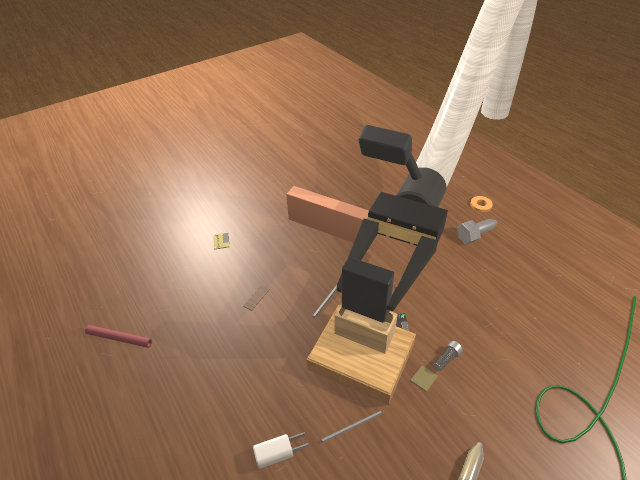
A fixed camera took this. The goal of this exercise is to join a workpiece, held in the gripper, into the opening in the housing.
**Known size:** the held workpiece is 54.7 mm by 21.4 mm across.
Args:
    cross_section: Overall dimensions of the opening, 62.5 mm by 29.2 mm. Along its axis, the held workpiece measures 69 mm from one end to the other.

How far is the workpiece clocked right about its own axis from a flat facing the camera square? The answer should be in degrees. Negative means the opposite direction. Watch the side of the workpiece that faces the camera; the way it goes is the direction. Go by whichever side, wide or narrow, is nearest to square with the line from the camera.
-20

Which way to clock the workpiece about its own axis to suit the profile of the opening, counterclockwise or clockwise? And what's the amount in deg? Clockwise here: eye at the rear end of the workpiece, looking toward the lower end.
0 deg

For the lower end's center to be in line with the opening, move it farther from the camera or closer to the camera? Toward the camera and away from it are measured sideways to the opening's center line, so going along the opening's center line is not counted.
closer

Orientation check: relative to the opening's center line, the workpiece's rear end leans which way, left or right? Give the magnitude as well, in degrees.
0 deg

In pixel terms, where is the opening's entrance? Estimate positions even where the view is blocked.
[366, 314]

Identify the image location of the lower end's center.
[365, 309]

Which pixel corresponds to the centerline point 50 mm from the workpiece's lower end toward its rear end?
[367, 281]

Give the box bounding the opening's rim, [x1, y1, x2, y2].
[337, 296, 395, 333]

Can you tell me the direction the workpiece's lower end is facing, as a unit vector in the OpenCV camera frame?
[0.03, 0.72, 0.70]

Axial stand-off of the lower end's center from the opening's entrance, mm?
7.5 mm

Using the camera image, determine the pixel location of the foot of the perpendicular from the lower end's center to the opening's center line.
[366, 310]

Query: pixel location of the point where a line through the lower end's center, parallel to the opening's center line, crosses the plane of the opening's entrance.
[365, 312]
